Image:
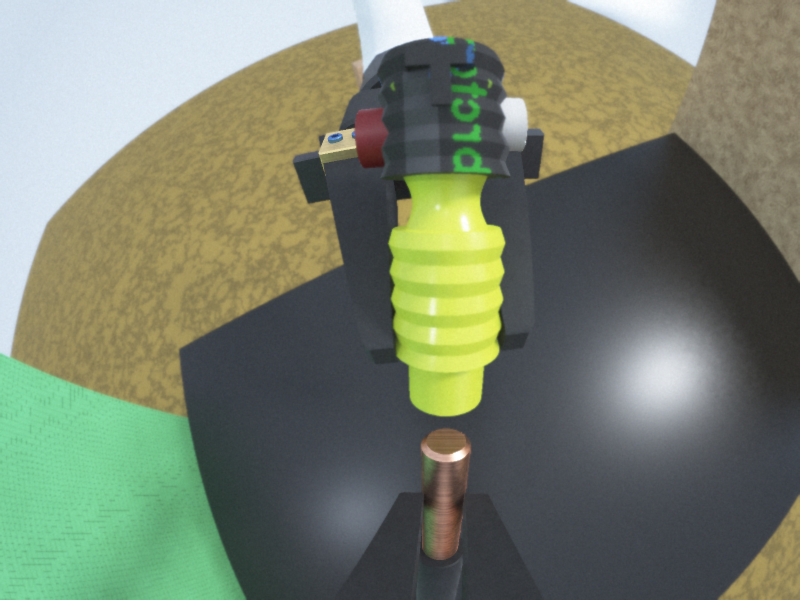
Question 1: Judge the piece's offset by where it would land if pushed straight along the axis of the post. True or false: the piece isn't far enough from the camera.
False

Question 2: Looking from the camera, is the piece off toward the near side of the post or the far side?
Far side
